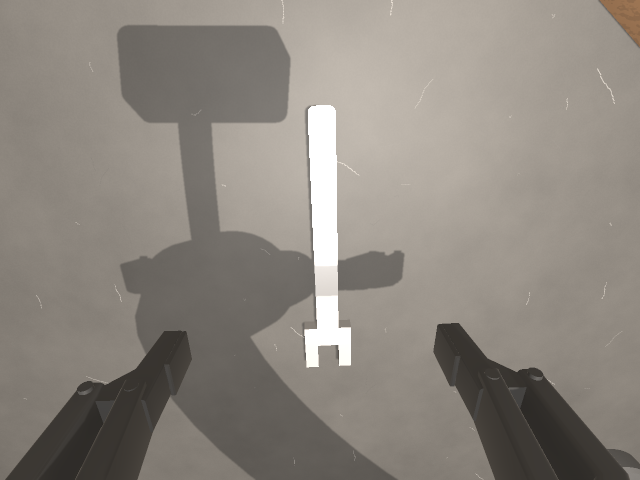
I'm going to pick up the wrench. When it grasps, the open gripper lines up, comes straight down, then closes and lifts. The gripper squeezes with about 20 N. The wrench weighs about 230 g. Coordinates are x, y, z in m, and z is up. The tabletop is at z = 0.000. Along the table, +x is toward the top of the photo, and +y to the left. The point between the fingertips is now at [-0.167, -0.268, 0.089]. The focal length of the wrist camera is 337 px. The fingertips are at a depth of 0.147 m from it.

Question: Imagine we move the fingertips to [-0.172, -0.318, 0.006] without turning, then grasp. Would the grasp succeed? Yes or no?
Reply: Yes

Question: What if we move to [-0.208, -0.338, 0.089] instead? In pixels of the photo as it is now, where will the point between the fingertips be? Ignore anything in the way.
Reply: [456, 405]

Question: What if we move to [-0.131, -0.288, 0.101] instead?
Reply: [368, 281]

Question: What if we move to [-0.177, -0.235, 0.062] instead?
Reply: [249, 323]

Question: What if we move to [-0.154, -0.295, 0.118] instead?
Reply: [393, 364]

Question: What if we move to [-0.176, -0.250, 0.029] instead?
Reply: [281, 288]

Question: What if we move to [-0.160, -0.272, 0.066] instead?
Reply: [321, 297]

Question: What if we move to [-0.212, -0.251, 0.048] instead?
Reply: [284, 356]

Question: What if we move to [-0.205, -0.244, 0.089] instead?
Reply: [264, 406]
